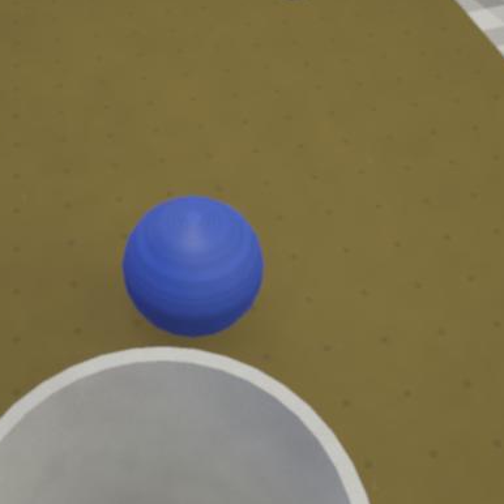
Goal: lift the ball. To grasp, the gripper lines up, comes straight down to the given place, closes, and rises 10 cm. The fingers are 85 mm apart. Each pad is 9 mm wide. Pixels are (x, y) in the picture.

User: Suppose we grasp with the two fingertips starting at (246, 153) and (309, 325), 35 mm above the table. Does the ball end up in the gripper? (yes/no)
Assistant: no
